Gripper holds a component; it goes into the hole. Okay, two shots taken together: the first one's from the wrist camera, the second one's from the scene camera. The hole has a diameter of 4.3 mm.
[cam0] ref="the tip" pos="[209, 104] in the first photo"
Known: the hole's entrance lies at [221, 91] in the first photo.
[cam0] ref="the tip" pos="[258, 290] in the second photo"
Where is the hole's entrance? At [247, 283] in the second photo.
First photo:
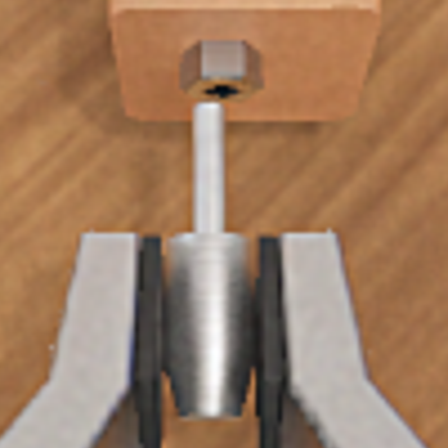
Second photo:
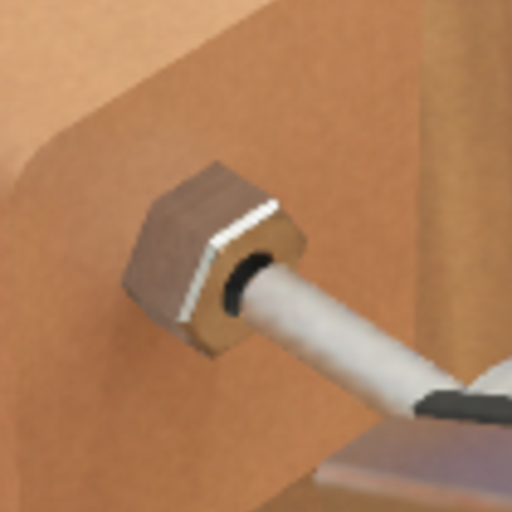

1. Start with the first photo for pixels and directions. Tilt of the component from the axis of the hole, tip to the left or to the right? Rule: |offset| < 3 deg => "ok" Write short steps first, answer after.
Tip at [209, 104]
30 mm back along its center line: [209, 342]
If it were straight, that would be at [209, 342]
The difference has a component of 0.0 px to the left
At about 8.73 px/mm, that's 0.0 / 8.73 = 0.0 mm
Its rear end leans asin(0.0 / 30) = 0° that way
So: ok
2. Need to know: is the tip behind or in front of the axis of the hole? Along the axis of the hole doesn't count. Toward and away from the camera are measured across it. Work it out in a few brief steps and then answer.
The first photo: tip at [209, 104], hole at [221, 91]
The second photo: tip at [258, 290], hole at [247, 283]
Let g be the gap along the axis, d the offset away from the first photo's camera, and s the offset to the right in the first photo
s ≈ -1.5 mm
In the first photo it looks 1.5 mm out along the axis: 0.93 g + 0.37 d = 1.5
In the second photo it looks 0.0 mm across the axis (down is positive): 0.62 d - 0.78 s = 0.0
Solving: g = 2.4 mm, d = -1.9 mm
So: In front
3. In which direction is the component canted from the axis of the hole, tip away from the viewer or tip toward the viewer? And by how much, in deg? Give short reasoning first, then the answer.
If it were straight, the component would be seen about 69° from end-on
It's seen about 69° from end-on
Its rear end leans 69 - 69 = 0°
So: 0 deg
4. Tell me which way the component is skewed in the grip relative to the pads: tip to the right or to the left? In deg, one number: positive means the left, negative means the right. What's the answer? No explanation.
0
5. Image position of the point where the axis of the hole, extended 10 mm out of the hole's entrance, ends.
[222, 166]
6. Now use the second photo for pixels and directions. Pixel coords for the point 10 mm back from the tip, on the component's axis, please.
[384, 374]
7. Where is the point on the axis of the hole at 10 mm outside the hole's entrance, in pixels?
[371, 366]
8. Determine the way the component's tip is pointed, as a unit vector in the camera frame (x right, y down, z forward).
[-0.69, -0.49, 0.52]
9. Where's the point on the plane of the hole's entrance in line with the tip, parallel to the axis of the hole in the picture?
[228, 270]
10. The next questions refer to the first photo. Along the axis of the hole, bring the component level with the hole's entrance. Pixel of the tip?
[209, 86]
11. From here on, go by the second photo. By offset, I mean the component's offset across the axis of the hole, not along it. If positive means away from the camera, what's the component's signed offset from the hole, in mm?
-2.4 mm
